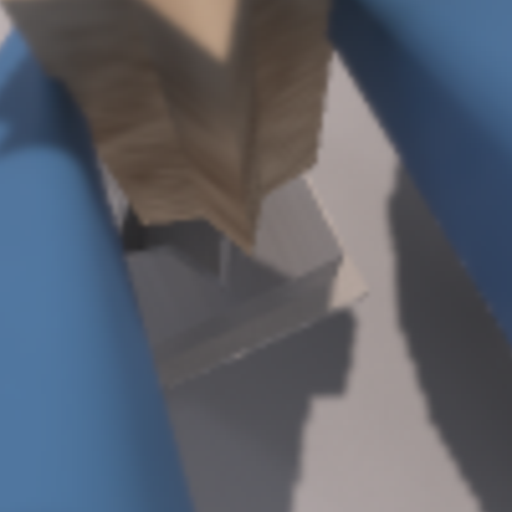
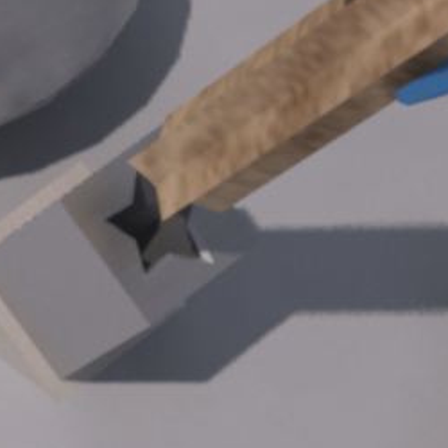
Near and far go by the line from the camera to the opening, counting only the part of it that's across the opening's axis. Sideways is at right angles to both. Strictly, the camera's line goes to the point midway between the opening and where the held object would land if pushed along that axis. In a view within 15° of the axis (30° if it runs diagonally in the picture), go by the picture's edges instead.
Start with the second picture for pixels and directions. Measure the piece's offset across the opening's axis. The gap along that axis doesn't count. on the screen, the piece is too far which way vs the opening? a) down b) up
b
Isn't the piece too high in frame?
Yes
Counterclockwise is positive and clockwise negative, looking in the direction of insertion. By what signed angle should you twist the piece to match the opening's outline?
+7°
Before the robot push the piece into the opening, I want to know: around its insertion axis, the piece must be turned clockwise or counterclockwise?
Counterclockwise
